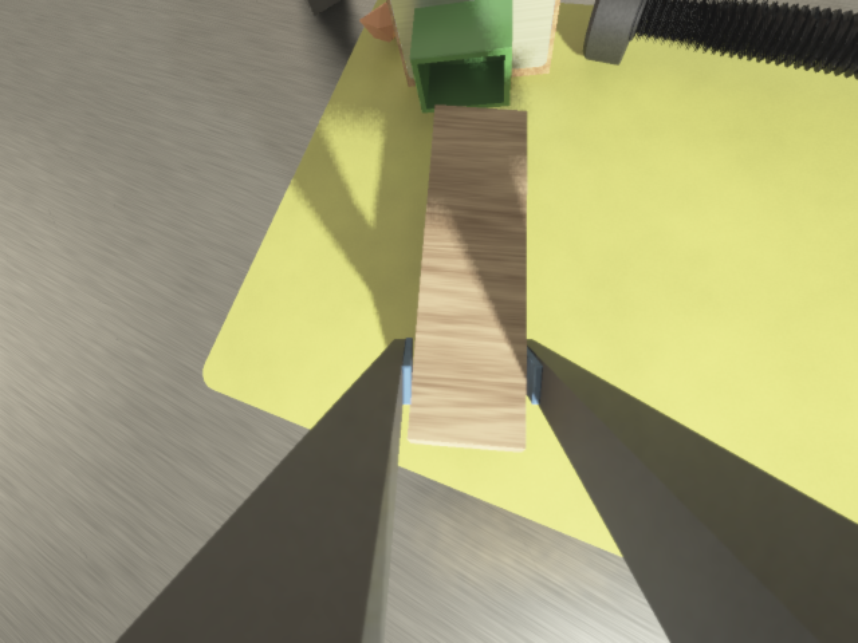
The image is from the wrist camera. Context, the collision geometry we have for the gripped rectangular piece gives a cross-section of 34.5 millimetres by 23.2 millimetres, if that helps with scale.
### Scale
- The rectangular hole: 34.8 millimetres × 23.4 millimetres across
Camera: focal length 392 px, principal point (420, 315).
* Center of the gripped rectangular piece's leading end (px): (476, 128)
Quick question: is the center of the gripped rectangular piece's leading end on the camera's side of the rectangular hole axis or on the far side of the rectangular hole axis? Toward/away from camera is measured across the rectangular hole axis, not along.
Camera's side
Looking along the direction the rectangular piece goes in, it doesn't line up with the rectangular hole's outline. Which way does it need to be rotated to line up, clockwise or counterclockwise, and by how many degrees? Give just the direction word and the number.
counterclockwise 11
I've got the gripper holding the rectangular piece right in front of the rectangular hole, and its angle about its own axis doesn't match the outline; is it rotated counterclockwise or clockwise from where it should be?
It's rotated 11° clockwise from where it should be.
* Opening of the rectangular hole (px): (462, 84)
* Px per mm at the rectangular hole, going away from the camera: 2.0
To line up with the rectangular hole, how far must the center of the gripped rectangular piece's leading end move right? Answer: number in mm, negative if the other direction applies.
-7
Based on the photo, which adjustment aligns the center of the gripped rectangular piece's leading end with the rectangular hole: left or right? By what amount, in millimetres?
Left, 7 mm
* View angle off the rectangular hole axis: 44°
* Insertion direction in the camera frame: [0.07, -0.96, 0.27]
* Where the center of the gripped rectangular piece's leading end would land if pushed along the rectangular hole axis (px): (478, 81)
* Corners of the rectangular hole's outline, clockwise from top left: (417, 64), (505, 54), (503, 102), (426, 109)
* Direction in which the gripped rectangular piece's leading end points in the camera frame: [0.08, -0.96, 0.27]
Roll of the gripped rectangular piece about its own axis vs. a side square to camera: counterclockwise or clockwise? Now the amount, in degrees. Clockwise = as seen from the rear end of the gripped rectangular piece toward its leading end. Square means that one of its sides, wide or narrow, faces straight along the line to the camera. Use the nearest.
Clockwise, 6°
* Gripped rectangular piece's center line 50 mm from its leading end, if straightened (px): (472, 240)
